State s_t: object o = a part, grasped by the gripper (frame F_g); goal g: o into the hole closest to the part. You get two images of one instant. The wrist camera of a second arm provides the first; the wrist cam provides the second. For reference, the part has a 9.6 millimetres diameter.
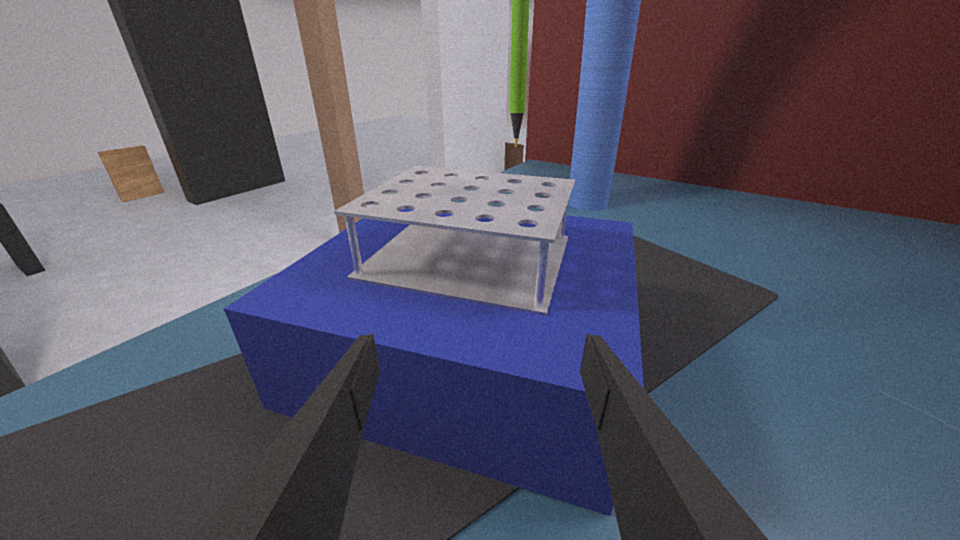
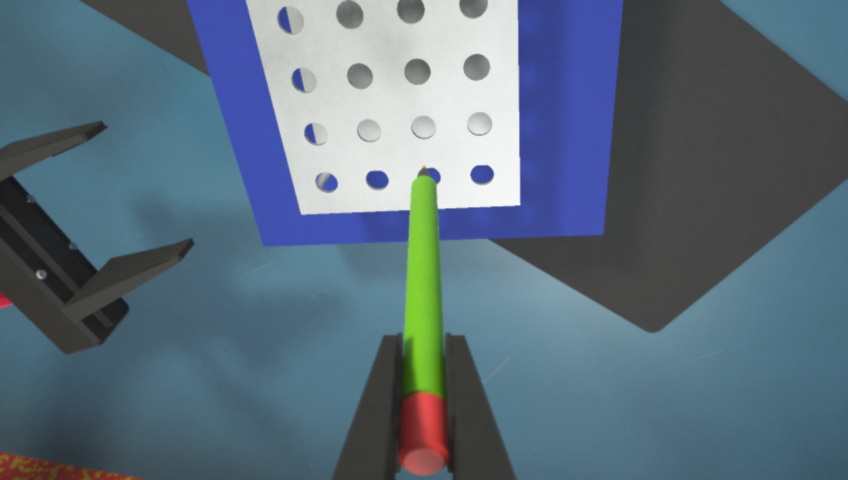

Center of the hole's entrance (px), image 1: (506, 191)
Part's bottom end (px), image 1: (516, 146)
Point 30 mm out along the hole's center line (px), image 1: (508, 145)
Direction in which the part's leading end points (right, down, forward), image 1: [0.00, 0.91, 0.41]
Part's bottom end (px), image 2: (424, 165)
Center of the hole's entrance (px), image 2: (423, 127)
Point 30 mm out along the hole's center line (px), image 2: (416, 156)
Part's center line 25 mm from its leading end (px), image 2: (424, 193)
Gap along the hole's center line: 29 mm
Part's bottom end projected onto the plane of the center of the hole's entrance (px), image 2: (429, 137)
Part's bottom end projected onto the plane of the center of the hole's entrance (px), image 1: (513, 191)
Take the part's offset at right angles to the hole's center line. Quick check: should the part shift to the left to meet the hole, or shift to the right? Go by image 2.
It should shift to the left.
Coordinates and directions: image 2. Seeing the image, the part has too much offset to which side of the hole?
The right
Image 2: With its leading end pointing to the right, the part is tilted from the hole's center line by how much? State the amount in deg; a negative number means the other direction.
-5
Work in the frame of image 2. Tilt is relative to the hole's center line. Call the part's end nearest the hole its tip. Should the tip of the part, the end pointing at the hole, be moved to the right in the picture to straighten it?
Yes
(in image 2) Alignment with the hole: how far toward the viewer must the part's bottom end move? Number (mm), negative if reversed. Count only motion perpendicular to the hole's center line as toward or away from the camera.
+4
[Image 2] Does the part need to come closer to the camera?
Yes.
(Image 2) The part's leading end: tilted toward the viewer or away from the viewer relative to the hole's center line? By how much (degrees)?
4° away
